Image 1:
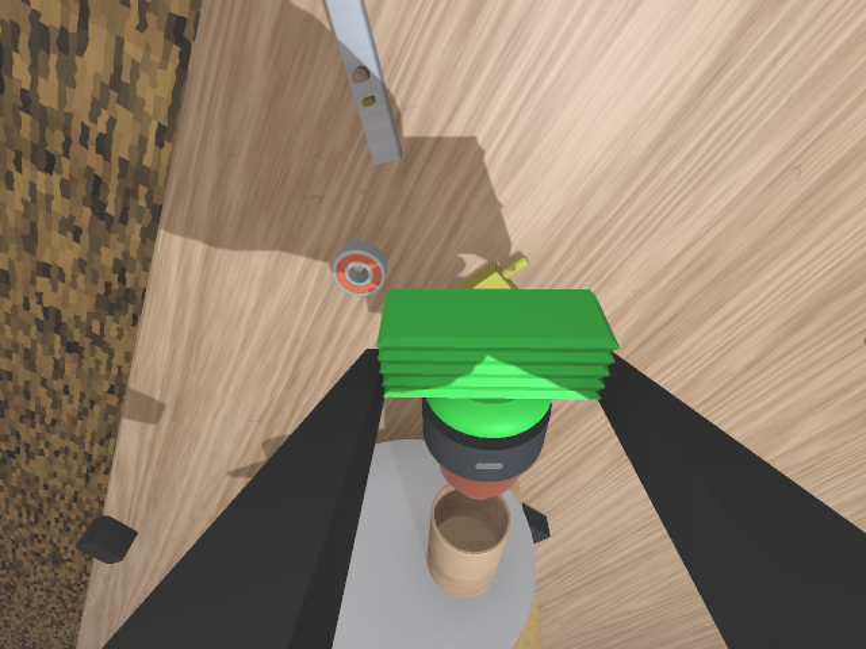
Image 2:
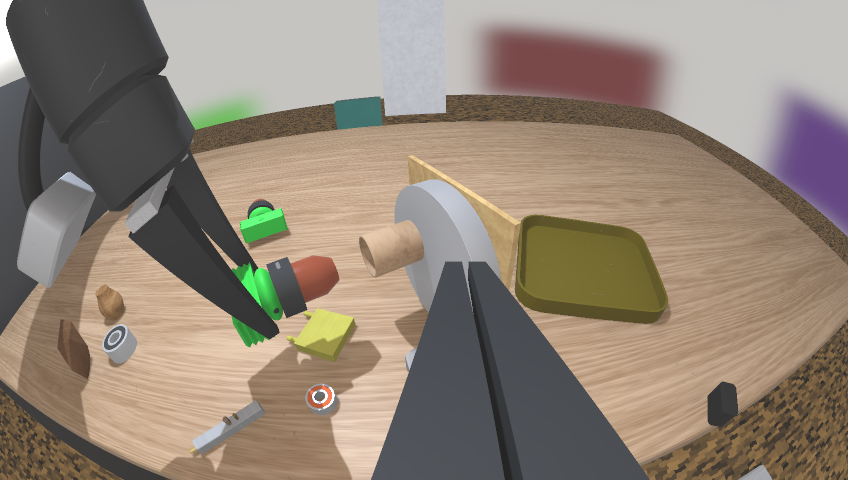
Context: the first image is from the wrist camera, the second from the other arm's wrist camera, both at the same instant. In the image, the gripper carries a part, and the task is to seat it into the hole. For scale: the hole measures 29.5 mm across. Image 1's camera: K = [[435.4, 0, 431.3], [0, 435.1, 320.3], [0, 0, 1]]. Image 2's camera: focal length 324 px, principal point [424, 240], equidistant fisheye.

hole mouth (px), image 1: [471, 514]
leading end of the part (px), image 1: [478, 476]
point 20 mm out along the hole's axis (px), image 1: [476, 485]
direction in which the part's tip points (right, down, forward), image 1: [0.01, 0.78, 0.63]
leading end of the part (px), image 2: [334, 269]
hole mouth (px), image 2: [367, 257]
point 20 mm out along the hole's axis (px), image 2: [341, 266]
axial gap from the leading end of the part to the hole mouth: 25.4 mm
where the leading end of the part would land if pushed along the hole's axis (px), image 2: [367, 257]
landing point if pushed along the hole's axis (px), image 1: [470, 513]
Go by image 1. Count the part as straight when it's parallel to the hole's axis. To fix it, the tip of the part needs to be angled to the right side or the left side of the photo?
It needs to be angled to the left side.
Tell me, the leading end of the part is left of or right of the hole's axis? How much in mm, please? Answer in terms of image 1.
left, 0.1 mm
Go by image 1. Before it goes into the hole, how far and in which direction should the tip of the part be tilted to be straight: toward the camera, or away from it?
2° toward the camera
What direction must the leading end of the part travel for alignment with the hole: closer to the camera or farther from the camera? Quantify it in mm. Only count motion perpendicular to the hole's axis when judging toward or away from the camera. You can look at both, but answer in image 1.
closer, 0.2 mm
